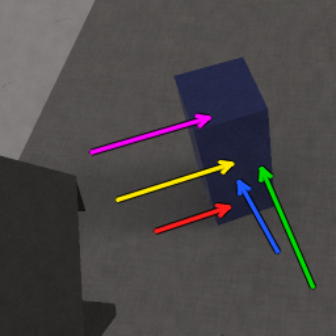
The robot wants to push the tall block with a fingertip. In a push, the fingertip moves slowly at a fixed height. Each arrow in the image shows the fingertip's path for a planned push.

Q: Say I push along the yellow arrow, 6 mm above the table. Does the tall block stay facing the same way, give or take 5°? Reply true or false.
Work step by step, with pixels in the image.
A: The push goes from (117, 199) to (231, 163).
In the image, it goes mostly right.
The center of mass is at (229, 147). Projected to the push's height, it's at (235, 184).
The push's line passes above the center of mass.
Pushing right, above the center of mass, turns it clockwise.
Answer: false
